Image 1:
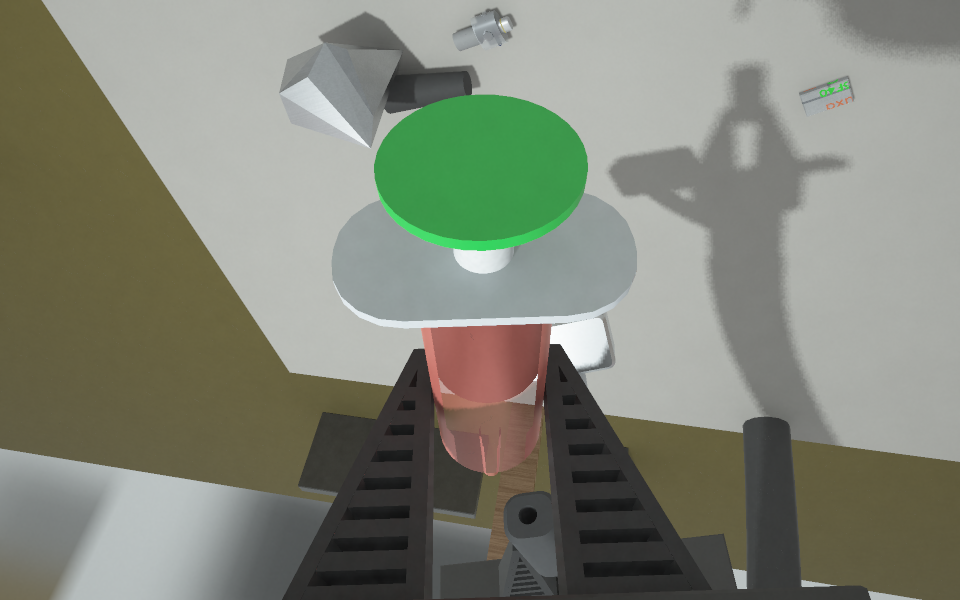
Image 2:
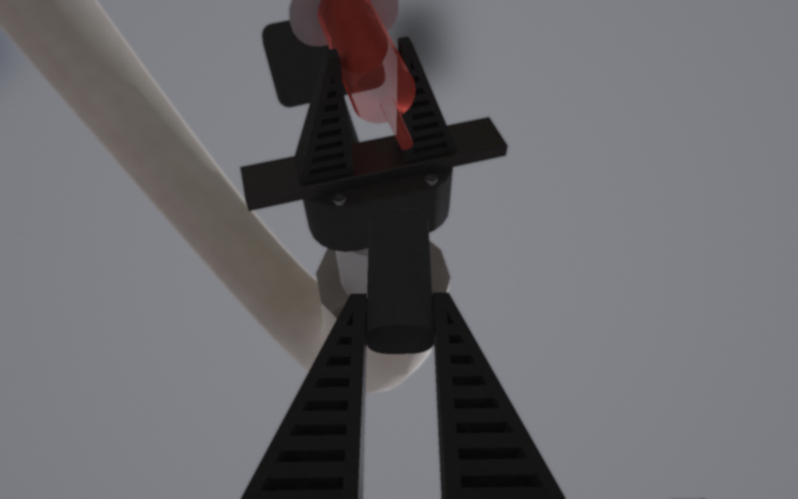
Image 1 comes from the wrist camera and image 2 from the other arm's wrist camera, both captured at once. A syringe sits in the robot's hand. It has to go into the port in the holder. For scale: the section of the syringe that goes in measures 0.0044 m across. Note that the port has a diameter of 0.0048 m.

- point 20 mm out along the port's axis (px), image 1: (506, 485)
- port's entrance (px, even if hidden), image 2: (400, 222)
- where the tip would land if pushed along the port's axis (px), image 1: (520, 507)
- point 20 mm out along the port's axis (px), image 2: (399, 164)
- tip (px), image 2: (406, 144)

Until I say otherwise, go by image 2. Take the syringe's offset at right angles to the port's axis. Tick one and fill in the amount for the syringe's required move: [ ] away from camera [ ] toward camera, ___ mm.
Away from camera, 2 mm
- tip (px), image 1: (491, 468)

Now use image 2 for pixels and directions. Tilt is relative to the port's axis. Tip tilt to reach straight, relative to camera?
2° away from the camera.

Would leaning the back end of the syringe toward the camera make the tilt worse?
No
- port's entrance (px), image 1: (527, 514)
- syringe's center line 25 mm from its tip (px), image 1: (489, 419)
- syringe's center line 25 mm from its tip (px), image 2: (382, 91)

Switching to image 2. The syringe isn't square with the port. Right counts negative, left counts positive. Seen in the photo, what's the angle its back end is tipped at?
16°

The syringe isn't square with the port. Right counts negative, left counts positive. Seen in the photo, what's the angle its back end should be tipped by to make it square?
-16°
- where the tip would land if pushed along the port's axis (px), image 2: (408, 216)
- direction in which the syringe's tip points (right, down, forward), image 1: [0.02, 0.58, 0.81]

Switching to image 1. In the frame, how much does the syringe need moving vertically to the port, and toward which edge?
2 mm, toward the bottom edge

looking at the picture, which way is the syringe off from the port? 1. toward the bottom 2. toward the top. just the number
2
